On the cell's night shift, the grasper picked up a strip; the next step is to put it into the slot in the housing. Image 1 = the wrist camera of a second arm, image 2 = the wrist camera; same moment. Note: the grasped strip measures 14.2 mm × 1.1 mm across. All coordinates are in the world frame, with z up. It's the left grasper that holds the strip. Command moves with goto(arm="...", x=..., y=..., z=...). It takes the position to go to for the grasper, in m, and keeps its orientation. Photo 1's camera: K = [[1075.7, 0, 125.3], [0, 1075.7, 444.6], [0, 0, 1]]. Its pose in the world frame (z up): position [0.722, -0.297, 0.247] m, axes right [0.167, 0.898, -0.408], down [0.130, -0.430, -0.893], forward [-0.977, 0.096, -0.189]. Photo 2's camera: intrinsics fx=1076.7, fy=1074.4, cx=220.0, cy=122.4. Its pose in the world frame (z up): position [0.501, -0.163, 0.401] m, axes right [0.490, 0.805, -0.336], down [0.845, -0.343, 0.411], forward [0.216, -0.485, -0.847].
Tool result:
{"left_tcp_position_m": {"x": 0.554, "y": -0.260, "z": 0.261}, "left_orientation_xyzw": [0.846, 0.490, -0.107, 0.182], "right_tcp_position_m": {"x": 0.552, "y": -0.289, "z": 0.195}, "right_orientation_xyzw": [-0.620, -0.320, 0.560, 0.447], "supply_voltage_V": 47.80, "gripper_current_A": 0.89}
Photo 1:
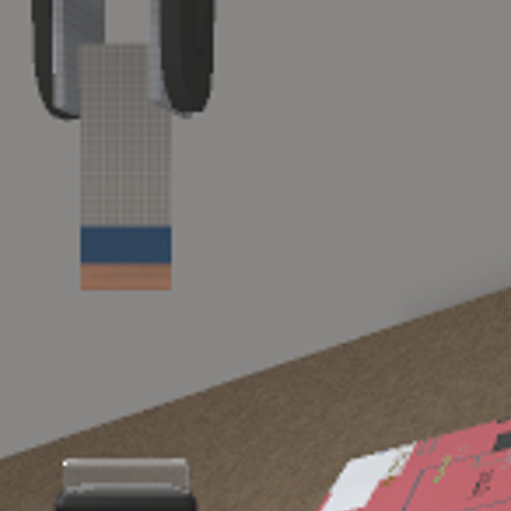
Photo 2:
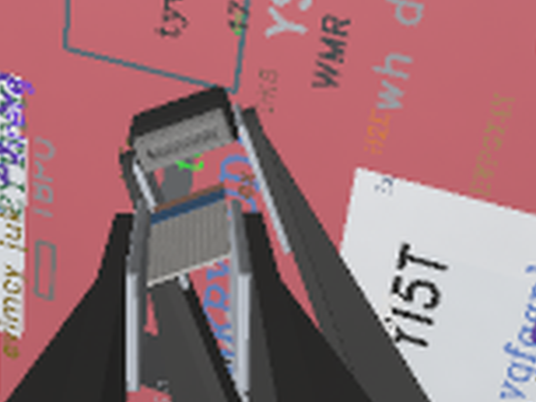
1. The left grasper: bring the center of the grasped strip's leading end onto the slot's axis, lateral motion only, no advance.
goto(arm="left", x=0.551, y=-0.260, z=0.261)
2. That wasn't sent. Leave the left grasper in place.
goto(arm="left", x=0.554, y=-0.260, z=0.261)
